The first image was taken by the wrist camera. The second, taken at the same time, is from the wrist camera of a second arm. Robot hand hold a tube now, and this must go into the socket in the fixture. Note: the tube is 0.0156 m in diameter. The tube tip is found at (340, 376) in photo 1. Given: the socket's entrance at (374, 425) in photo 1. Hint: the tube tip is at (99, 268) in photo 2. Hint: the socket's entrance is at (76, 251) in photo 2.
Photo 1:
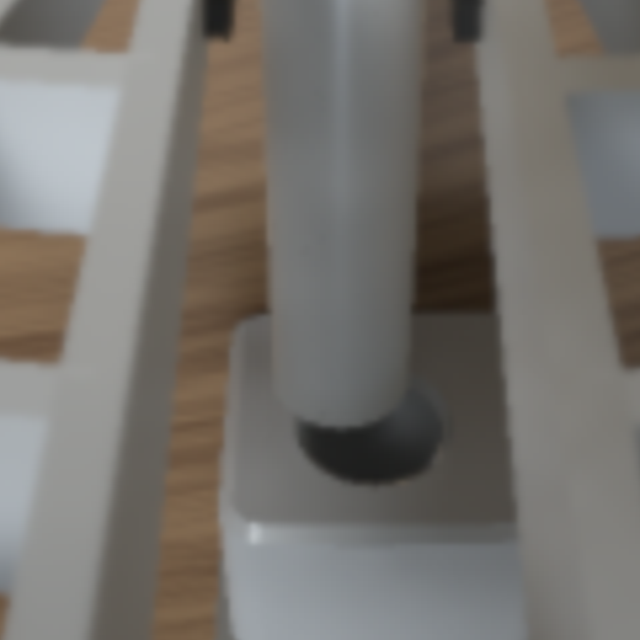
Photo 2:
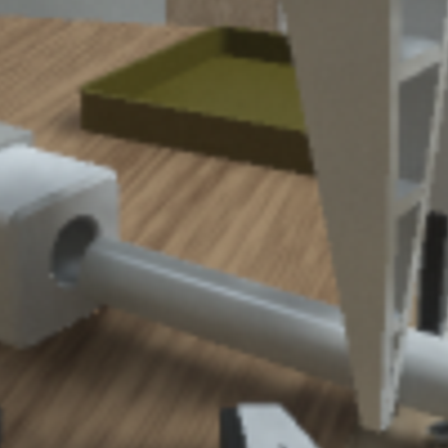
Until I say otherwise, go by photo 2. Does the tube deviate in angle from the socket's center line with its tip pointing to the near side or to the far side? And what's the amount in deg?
0 degrees

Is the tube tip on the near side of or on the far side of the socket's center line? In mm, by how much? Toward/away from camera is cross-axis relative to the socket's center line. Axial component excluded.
far side, 5.8 mm

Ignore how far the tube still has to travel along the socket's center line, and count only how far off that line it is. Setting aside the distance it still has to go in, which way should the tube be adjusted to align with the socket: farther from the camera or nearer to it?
Nearer

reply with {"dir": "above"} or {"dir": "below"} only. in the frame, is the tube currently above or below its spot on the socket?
{"dir": "below"}

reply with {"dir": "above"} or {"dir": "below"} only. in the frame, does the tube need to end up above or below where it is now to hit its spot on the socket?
{"dir": "above"}
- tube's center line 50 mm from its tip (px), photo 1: (342, 70)
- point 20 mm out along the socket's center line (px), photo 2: (143, 273)
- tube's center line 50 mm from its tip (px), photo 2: (278, 326)
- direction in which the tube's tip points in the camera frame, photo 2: [-0.78, -0.19, 0.60]
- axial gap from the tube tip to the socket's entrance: 3.6 mm
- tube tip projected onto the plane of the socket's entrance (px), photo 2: (88, 264)
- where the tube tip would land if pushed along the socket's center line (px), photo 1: (340, 394)

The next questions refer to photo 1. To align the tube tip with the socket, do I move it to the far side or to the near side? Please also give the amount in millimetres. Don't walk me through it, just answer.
near side, 4.7 mm

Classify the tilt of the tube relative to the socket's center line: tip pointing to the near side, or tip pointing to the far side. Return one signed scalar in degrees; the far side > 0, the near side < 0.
0
